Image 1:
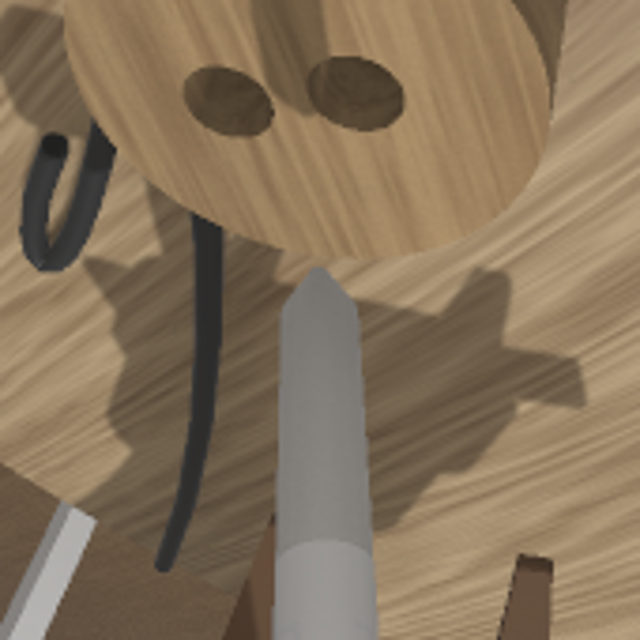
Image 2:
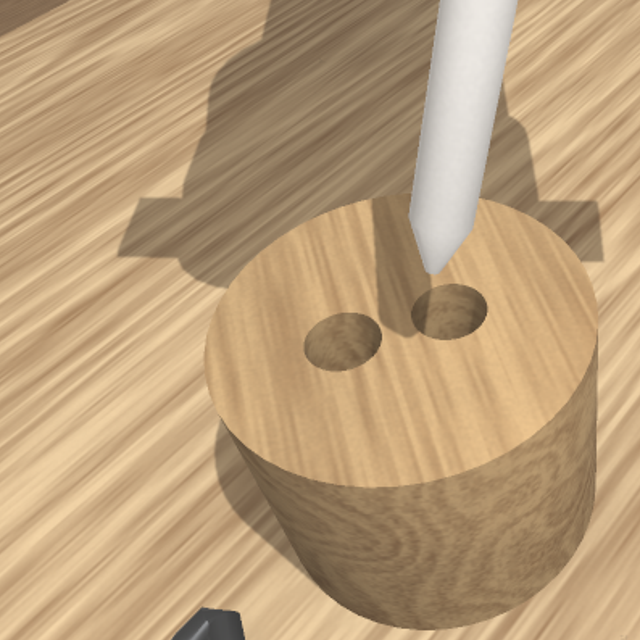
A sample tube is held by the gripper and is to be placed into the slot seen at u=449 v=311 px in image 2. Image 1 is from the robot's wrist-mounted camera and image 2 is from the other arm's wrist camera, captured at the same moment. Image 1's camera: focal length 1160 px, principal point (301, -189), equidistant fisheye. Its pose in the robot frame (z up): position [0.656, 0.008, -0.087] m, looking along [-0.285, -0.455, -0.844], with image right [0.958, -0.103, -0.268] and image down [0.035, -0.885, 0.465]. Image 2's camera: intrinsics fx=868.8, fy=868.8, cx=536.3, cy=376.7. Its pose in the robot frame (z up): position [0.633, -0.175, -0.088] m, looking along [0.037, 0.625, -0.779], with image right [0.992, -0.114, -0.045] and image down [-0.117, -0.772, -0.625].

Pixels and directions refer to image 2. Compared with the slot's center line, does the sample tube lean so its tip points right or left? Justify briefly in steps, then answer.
Tip at (432, 270)
30 mm back along its center line: (472, 36)
If it were straight, that would be at (392, 59)
The difference has a component of 84.9 px right
At about 9.48 px/mm, that's 84.9 / 9.48 = 9.0 mm
Its rear end leans asin(9.0 / 30) = 17° that way, so its tip points left
Answer: Left

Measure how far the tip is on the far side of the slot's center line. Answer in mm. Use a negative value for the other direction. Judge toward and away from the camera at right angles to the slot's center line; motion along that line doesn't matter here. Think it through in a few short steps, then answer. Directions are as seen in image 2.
Image 2: tip at (432, 270), slot at (449, 311)
Image 1: tip at (318, 273), slot at (355, 94)
Let g be the gap along the axis, d the offset away from image 2's camera, and s the offset to the right in image 2
s ≈ -1.3 mm
In image 2 it looks 5.6 mm out along the axis: 0.69 g + 0.72 d = 5.6
In image 1 it looks 20.3 mm out along the axis: 0.7 g - 0.66 d - 0.29 s = 20.3
Solving: g = 18.8 mm, d = -10.2 mm
Answer: -10.2

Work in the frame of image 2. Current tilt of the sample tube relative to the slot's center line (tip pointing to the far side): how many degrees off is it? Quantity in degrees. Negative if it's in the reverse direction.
-10
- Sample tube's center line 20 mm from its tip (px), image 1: (321, 398)
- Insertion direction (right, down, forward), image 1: [0.27, -0.46, 0.84]
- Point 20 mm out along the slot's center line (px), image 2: (431, 210)
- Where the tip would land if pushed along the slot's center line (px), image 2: (450, 363)
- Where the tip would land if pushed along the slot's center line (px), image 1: (358, 157)

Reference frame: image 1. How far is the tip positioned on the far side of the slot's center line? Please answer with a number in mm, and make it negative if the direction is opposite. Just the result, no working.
10.0
